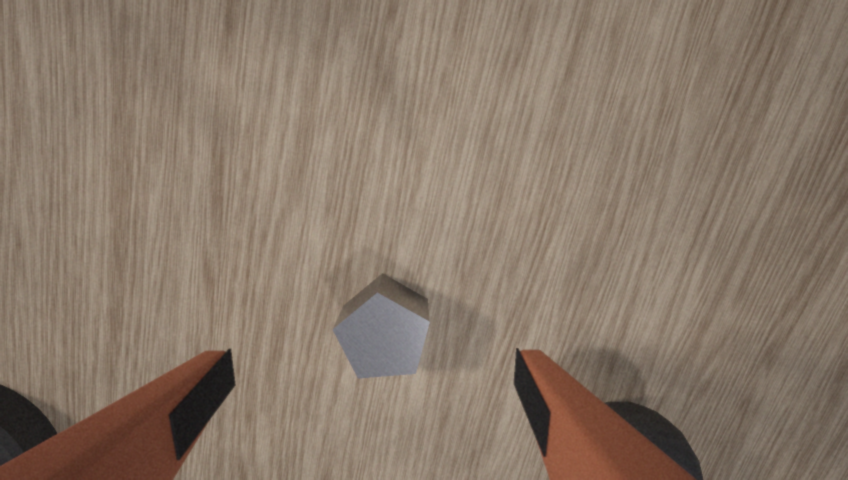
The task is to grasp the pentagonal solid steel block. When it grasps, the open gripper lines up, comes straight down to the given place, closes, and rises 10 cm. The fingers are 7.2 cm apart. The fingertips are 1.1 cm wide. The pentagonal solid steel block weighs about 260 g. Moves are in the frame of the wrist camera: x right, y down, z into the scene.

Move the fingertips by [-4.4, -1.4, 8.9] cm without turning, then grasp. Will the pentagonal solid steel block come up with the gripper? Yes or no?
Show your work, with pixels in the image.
Open fingertips: [233, 276] and [381, 277]
Their height above the table: 0.6 cm
Way in: a finger hits the pentagonal solid steel block at [378, 303].
Answer: No
